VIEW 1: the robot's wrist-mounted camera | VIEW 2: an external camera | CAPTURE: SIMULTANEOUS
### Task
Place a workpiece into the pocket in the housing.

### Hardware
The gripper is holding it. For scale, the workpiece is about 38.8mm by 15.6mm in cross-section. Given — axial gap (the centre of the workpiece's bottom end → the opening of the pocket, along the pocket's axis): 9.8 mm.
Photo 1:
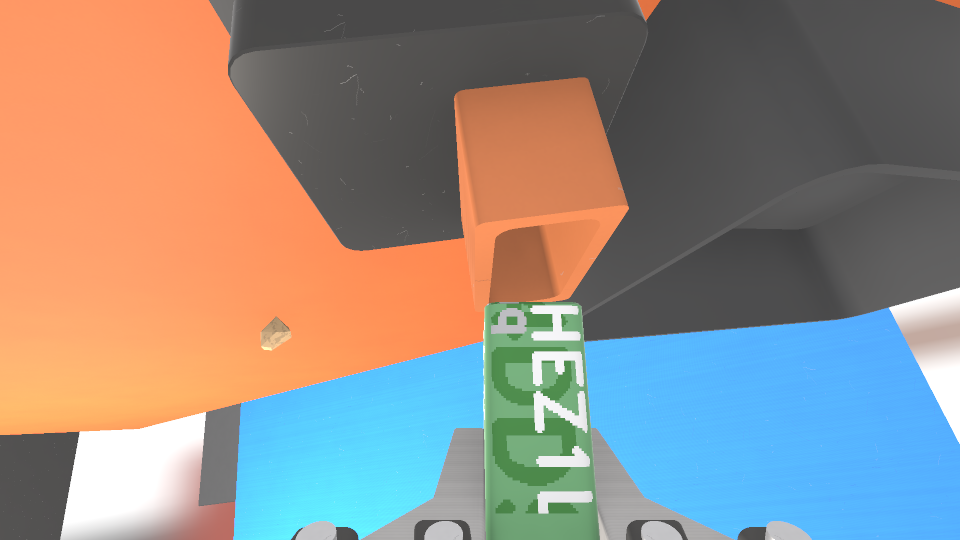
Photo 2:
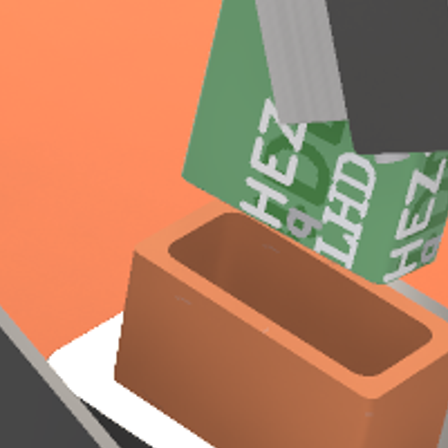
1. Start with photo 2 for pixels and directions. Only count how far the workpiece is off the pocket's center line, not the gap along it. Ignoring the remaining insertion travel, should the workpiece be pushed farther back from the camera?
No.
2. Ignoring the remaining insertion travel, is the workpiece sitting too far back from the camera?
Yes.
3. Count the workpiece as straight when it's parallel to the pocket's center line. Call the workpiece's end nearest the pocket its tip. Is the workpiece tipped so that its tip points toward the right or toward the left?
Its tip points toward the left.
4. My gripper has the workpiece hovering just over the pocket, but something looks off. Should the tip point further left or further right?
Further right.
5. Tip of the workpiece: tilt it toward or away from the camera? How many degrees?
Away, 9°
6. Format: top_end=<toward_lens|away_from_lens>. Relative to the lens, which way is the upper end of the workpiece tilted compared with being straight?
top_end=away_from_lens
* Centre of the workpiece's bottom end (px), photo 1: (522, 326)
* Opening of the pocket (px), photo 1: (534, 271)
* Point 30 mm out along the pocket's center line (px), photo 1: (567, 429)
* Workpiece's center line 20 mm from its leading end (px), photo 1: (526, 433)
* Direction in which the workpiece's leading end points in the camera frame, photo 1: [0.00, -0.95, 0.33]
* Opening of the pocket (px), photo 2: (298, 291)
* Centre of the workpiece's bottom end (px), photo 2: (306, 218)
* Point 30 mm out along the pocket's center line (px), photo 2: (334, 127)
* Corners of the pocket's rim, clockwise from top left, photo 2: (159, 249), (233, 207), (440, 334), (367, 382)
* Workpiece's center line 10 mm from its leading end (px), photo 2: (321, 159)
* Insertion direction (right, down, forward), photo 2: [-0.06, 0.75, 0.66]
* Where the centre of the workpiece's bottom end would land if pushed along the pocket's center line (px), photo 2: (295, 270)
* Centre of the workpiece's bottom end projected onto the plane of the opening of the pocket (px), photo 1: (514, 280)
